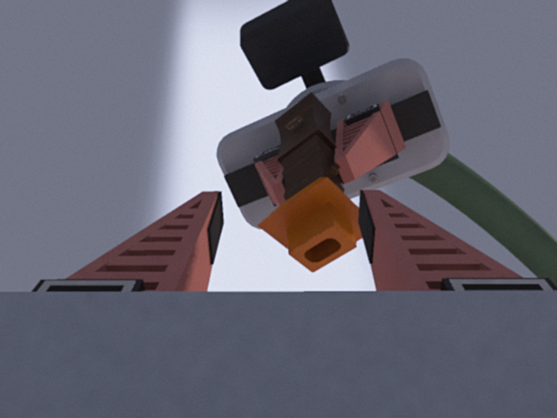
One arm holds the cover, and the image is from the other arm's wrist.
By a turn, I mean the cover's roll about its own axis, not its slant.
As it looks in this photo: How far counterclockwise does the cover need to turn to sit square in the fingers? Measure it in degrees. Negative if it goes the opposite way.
-15
